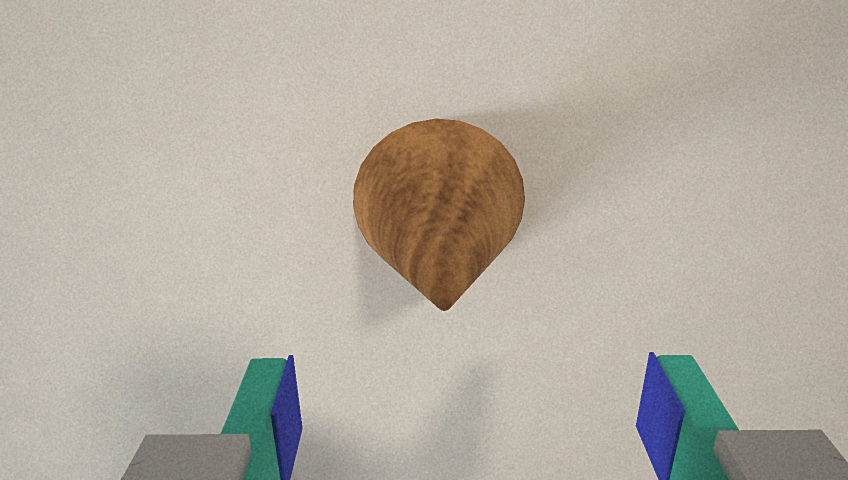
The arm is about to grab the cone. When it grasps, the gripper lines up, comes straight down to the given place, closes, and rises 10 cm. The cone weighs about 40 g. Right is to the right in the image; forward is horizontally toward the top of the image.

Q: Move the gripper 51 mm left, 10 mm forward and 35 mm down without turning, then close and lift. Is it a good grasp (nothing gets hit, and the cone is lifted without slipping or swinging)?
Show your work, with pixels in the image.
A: Open fingertips: (134, 282) and (425, 280)
Their height above the table: 50 mm
Way in: a finger hits the cone at (437, 304).
Answer: No

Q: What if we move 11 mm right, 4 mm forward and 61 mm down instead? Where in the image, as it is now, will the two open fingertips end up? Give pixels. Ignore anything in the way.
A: (365, 256) and (618, 253)

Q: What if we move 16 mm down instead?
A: (309, 352) and (623, 349)
